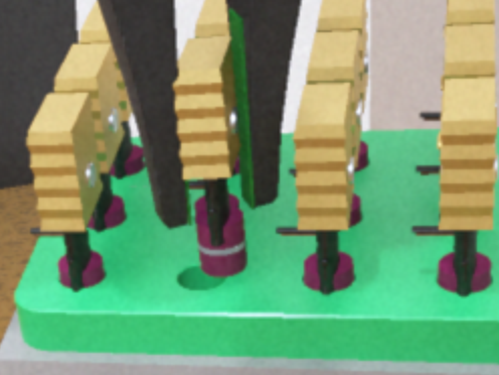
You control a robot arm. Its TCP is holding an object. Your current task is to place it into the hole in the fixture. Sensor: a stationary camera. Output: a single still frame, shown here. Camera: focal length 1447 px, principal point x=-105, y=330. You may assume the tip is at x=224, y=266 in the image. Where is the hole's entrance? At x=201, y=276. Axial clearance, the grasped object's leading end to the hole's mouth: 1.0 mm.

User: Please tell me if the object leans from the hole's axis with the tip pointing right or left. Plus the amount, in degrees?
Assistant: Right, 1 degree
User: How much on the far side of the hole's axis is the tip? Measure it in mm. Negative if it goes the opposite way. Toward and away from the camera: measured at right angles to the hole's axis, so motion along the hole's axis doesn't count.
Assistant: 1
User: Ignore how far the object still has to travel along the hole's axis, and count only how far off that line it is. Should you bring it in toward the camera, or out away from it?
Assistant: In toward the camera
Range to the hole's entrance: 25.9 cm
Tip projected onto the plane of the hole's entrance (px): x=224, y=271
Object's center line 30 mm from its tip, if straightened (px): x=211, y=111
